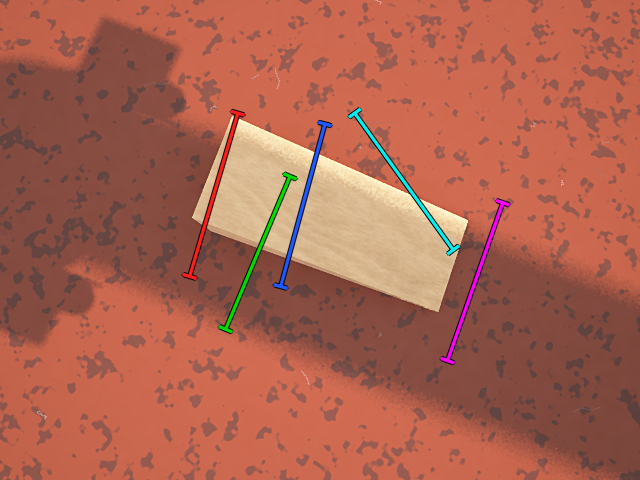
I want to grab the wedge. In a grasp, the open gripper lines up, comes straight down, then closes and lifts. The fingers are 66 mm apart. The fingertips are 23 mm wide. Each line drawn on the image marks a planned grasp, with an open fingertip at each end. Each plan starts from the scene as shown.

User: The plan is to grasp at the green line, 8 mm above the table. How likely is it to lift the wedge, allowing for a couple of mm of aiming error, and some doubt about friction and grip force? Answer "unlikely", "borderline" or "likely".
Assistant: unlikely

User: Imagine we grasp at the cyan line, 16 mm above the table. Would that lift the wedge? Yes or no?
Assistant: No

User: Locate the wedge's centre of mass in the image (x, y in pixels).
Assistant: (307, 210)
